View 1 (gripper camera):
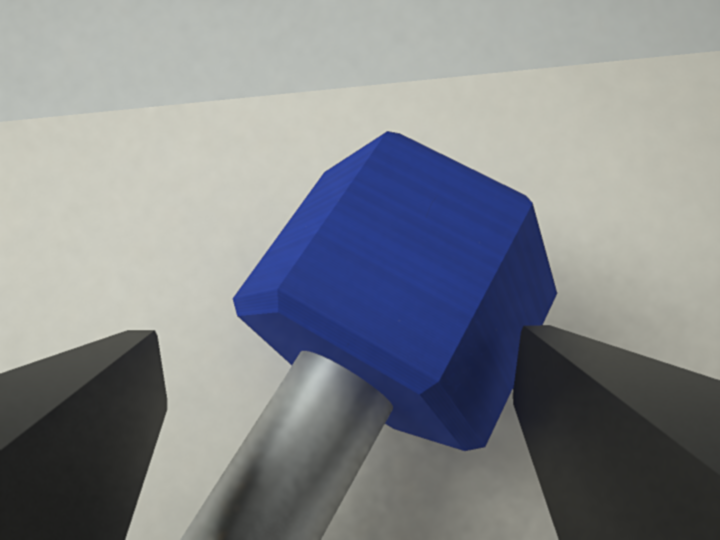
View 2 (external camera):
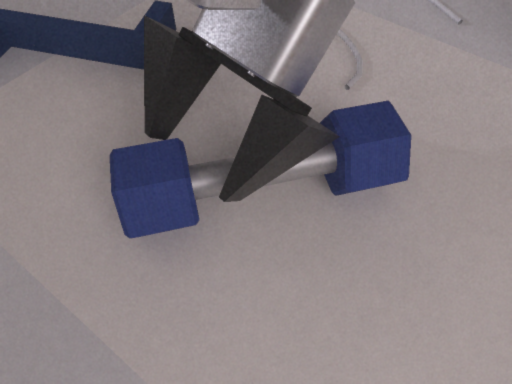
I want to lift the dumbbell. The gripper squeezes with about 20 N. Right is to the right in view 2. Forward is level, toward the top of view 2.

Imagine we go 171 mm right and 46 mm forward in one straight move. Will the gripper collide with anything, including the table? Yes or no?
Yes
